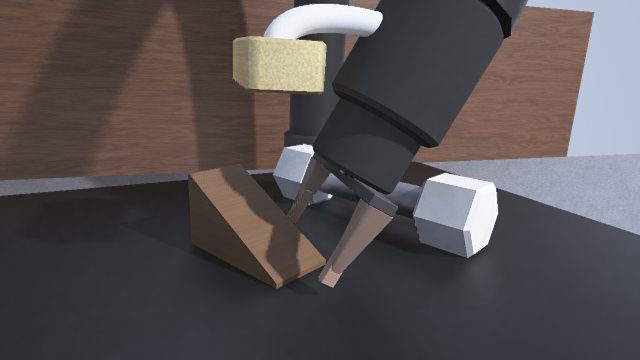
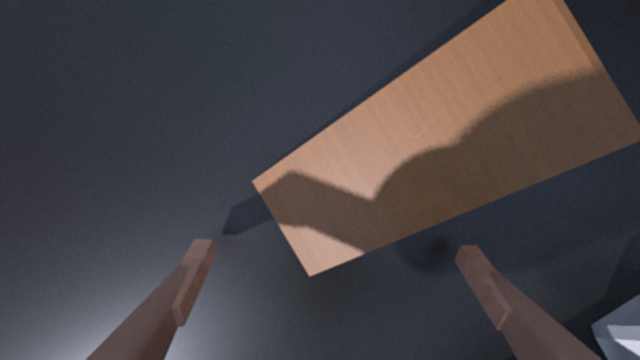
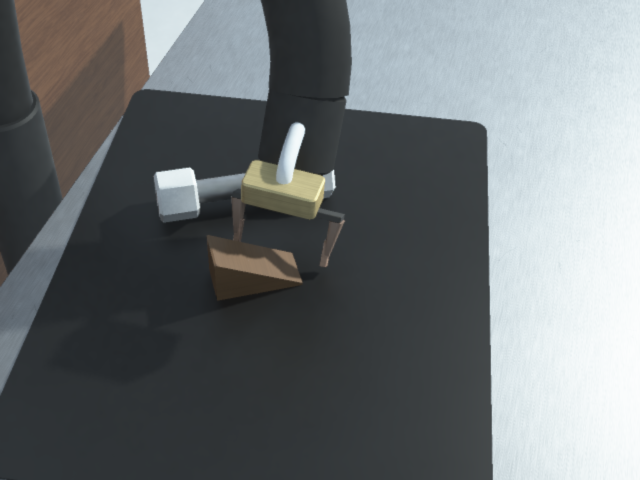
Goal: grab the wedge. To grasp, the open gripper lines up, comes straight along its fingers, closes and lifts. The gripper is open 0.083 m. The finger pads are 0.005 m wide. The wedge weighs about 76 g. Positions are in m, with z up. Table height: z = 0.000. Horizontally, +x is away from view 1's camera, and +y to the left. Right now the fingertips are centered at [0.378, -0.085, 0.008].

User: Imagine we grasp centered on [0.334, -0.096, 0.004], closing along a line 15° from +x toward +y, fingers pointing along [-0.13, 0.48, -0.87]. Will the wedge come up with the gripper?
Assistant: No.
